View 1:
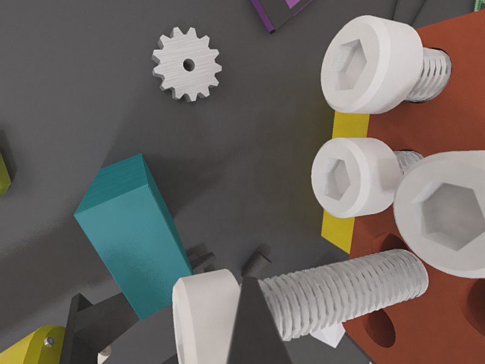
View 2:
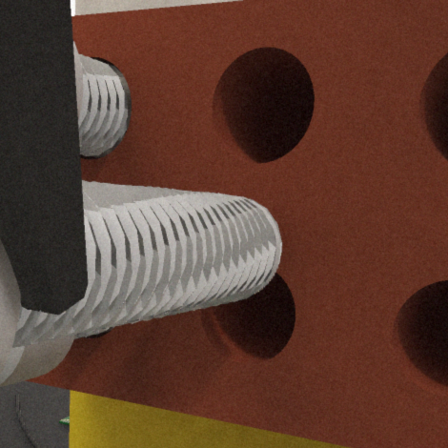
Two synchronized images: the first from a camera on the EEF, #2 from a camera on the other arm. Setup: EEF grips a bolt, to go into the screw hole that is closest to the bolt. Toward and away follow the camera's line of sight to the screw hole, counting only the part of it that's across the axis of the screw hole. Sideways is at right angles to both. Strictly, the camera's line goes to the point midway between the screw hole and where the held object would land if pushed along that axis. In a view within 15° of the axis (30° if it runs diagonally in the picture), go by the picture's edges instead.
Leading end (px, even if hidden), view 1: (405, 271)
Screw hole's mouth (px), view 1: (389, 254)
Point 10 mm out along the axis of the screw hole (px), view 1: (374, 258)
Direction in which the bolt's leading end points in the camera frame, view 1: [0.93, -0.06, 0.37]
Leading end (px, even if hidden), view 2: (235, 248)
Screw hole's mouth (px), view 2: (246, 313)
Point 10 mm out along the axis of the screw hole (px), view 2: (225, 318)
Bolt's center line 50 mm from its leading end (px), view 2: (75, 258)
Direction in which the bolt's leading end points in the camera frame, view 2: [0.47, -0.17, 0.87]
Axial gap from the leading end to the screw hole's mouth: 7 mm
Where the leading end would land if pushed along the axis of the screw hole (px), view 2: (249, 247)
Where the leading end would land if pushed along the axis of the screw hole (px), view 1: (416, 268)

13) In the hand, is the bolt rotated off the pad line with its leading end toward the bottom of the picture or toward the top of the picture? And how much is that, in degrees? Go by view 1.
Up, 7°

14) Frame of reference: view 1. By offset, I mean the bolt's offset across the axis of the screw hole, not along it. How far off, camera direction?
10 mm too close to the camera.

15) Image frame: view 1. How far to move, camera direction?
10 mm away from the camera.

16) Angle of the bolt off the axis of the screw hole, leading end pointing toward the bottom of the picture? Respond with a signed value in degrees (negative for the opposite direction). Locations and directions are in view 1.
0

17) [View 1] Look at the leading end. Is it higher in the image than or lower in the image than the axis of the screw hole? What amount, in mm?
Lower, 8 mm

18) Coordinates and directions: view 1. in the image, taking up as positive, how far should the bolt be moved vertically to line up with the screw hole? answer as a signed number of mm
+8 mm

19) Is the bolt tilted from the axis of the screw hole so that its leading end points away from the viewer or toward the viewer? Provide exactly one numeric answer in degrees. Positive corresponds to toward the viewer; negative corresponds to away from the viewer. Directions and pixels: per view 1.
0
